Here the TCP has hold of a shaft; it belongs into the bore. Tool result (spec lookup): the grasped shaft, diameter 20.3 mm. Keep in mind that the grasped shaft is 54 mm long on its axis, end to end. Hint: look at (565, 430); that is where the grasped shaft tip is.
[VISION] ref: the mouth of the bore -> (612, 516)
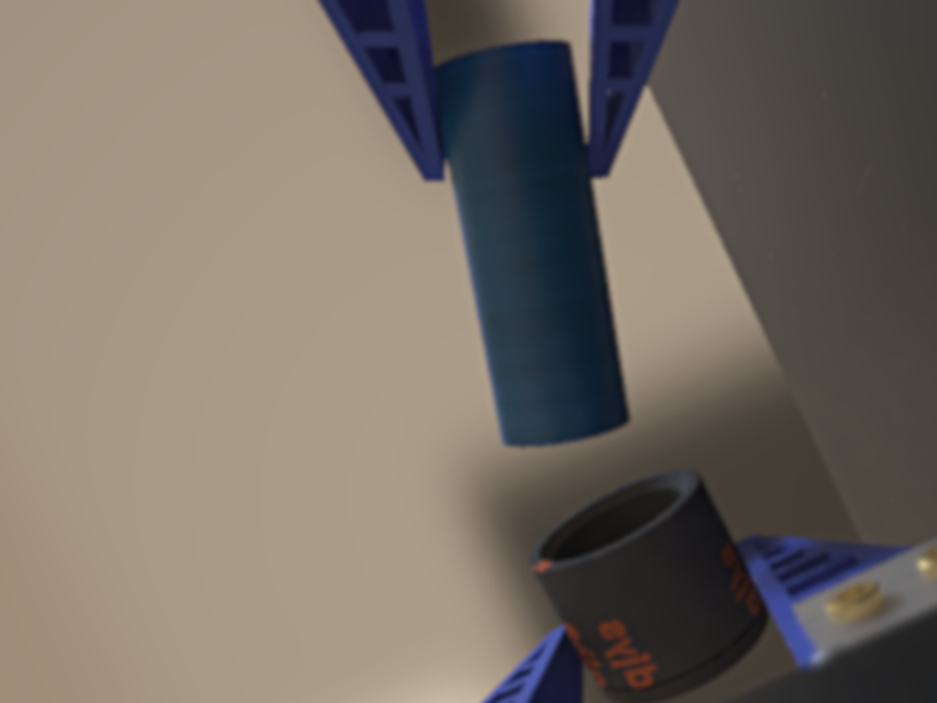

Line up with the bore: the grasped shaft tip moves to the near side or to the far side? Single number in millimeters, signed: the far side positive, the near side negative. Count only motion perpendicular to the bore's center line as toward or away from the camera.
-0.8
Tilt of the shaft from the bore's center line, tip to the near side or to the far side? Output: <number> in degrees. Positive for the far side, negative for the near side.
1
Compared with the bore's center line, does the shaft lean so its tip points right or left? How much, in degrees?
18 degrees left
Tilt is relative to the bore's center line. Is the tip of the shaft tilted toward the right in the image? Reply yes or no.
no
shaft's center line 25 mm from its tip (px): (537, 267)
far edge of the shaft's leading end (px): (560, 419)
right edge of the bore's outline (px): (676, 482)
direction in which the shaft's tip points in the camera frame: [0.18, 0.95, 0.25]
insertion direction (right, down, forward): [0.48, 0.85, 0.22]
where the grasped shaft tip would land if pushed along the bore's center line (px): (611, 515)
